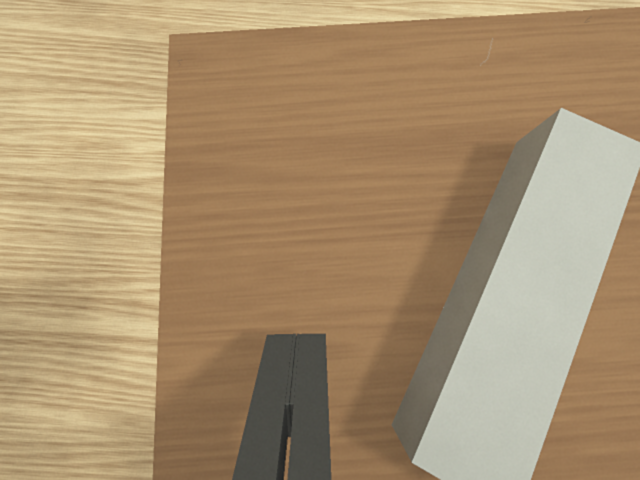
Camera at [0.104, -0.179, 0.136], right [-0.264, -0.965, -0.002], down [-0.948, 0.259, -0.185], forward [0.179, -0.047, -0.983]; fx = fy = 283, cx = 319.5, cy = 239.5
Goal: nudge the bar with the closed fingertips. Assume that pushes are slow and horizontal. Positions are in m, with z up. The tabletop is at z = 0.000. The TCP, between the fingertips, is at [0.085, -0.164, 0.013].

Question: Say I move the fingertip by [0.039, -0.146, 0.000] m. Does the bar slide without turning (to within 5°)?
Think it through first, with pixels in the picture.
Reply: The push goes from [297, 348] to [583, 174].
In the picture, it goes mostly right.
The center of mass is at [516, 288].
The push's line passes above the center of mass.
Pushing right, above the center of mass, turns it clockwise.
Answer: No.
